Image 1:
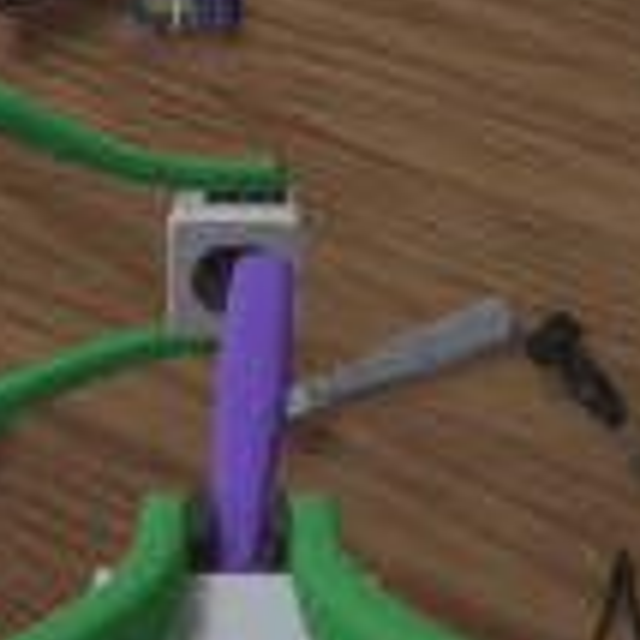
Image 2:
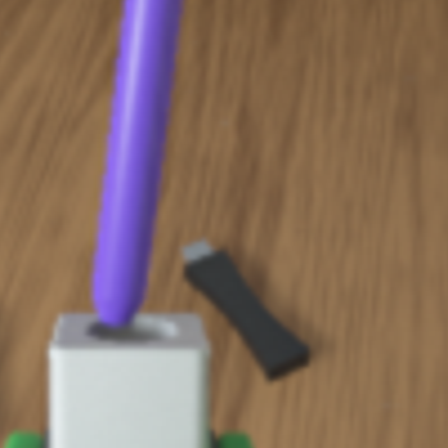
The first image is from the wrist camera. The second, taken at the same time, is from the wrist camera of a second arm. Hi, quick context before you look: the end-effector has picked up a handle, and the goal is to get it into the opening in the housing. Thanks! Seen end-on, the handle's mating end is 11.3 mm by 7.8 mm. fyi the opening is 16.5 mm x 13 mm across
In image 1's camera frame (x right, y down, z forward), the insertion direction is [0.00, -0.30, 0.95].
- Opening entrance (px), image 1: (236, 280)
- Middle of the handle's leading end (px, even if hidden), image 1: (264, 269)
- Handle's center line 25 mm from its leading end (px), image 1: (259, 313)
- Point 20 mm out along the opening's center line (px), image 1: (235, 302)
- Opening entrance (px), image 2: (131, 329)
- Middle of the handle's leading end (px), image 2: (116, 319)
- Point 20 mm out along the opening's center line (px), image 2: (131, 192)
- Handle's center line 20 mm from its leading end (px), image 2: (131, 187)
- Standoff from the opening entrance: 0.5 mm
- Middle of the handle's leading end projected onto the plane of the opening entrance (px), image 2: (116, 322)
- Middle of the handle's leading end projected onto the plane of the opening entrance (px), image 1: (264, 268)

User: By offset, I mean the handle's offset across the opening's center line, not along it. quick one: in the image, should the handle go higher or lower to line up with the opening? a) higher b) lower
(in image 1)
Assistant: b

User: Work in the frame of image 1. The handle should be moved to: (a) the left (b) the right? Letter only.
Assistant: a

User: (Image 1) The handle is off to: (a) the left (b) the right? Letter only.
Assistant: b

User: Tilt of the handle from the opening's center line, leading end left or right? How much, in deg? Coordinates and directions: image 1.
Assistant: 2.2 degrees right

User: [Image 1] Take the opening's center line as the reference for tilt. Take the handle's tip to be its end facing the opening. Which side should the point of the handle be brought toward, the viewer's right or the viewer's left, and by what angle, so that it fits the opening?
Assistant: The viewer's left, 2.2°

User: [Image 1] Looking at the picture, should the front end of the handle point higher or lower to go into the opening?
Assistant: lower

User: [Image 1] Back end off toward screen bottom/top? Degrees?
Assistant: Toward screen bottom, 6.6°

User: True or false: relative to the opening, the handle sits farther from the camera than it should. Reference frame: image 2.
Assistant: True

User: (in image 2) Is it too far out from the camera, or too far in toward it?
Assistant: Too far out from the camera, 5.0 mm.
